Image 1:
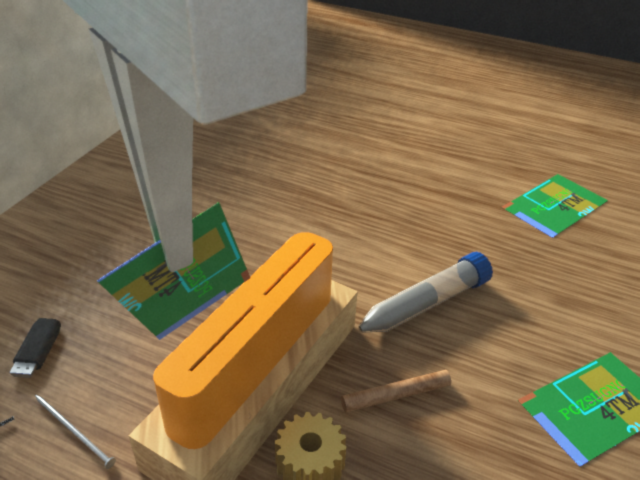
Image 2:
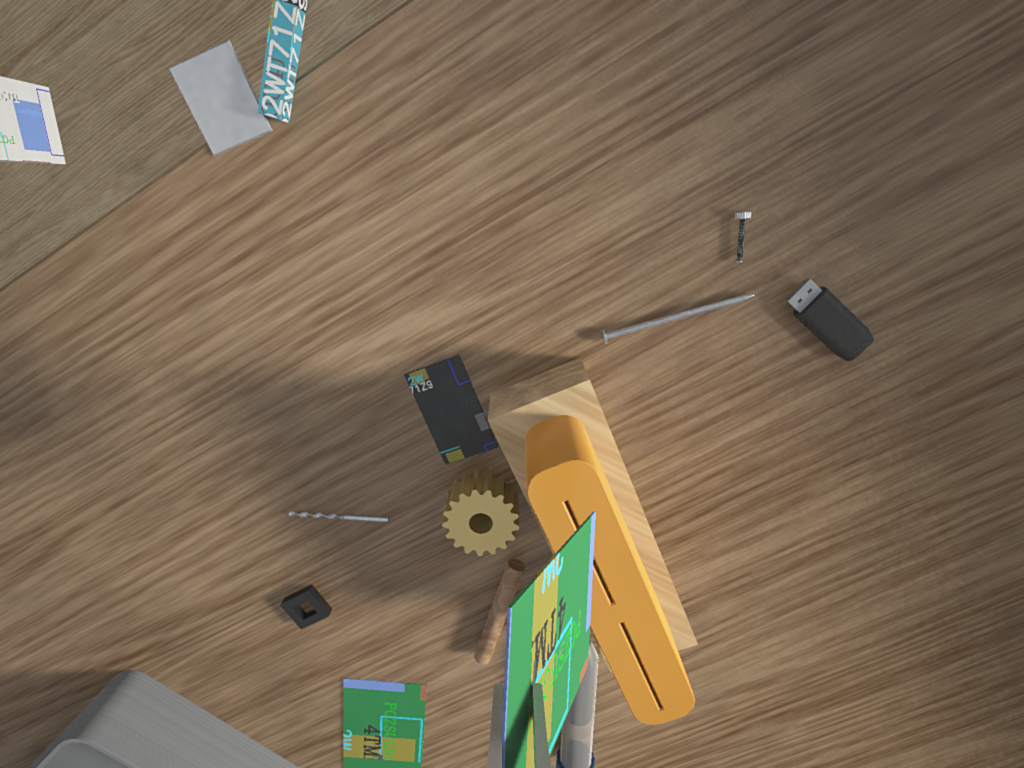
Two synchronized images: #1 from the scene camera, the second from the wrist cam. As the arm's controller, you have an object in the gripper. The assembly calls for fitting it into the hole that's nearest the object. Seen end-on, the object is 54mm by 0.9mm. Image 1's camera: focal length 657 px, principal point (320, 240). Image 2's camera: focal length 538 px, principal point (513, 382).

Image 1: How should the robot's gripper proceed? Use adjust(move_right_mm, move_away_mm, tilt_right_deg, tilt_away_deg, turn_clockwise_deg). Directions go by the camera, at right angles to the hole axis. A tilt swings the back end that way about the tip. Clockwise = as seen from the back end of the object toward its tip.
adjust(7.5, 8.2, 9, 26, -23)
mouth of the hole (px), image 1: (223, 336)
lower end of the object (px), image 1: (205, 308)
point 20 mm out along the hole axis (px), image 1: (220, 311)
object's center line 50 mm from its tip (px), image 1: (181, 273)
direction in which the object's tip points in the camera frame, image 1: [0.04, 0.39, 0.92]
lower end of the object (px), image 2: (590, 588)
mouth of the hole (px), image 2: (589, 554)
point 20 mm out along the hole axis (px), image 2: (597, 588)
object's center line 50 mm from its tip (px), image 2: (552, 656)
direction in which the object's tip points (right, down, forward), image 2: [0.34, 0.01, 0.94]
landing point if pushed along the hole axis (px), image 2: (580, 533)
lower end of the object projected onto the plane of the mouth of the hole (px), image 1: (210, 350)
